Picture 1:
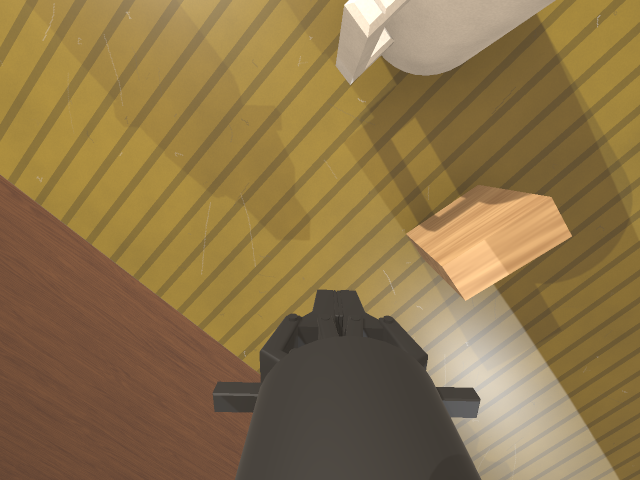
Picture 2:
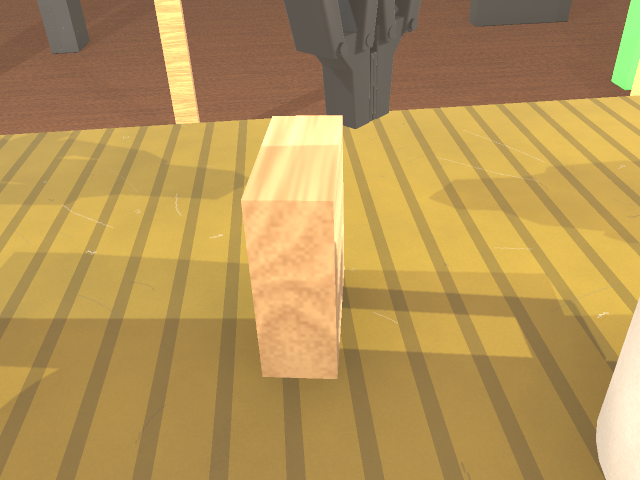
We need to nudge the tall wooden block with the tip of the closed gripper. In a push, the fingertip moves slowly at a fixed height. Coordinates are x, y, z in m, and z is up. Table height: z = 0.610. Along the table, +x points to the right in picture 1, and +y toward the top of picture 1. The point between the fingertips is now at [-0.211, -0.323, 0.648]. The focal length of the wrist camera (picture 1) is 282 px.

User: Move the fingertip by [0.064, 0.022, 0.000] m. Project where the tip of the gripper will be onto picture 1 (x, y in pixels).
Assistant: [449, 268]

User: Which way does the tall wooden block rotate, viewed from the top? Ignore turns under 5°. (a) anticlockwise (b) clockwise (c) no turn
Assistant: a
